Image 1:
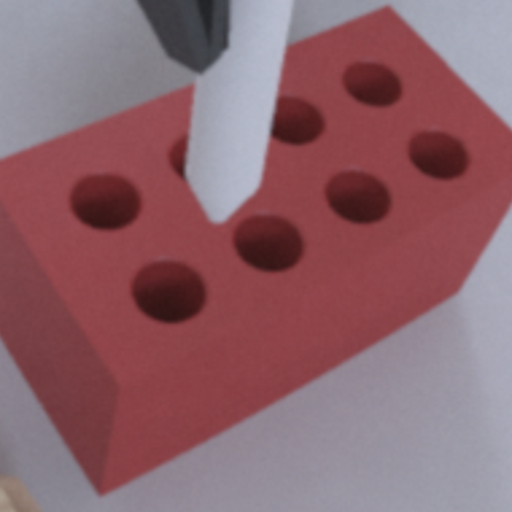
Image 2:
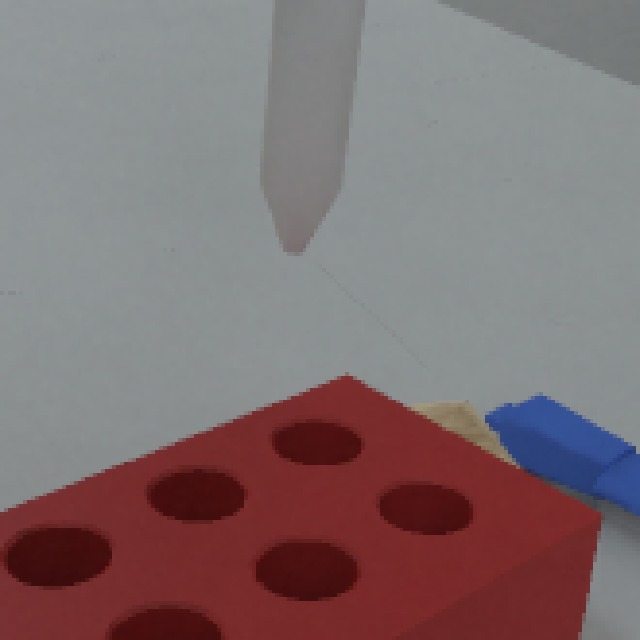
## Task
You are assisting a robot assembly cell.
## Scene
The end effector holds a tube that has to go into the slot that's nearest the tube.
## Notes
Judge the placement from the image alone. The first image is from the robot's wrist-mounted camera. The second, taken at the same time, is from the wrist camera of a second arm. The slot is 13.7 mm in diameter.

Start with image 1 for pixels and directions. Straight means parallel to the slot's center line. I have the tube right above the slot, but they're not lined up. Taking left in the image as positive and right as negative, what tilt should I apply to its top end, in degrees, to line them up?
-4°
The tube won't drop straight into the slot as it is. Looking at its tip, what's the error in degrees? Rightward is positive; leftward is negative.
+4°
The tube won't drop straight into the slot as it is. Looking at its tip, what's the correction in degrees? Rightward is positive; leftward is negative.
-4°
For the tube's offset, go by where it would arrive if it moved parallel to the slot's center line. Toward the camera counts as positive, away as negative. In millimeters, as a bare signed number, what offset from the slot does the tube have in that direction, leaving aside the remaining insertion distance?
2.5
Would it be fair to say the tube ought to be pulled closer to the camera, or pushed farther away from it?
pushed
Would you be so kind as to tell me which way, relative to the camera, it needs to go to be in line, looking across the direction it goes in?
Away from the camera
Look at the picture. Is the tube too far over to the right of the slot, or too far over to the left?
right
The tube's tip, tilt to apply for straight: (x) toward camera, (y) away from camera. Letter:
y
